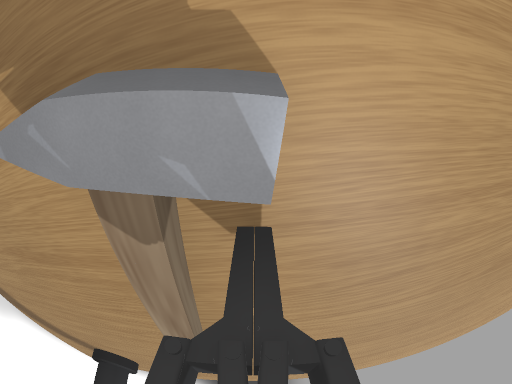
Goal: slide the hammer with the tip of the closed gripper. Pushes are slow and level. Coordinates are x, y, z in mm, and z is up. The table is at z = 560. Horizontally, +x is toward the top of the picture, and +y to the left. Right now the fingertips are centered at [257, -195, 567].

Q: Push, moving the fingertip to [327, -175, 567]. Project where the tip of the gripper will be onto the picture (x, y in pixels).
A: [175, 46]

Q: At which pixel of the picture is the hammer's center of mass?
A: [130, 156]

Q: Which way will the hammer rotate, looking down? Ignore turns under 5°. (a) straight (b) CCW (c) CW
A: b
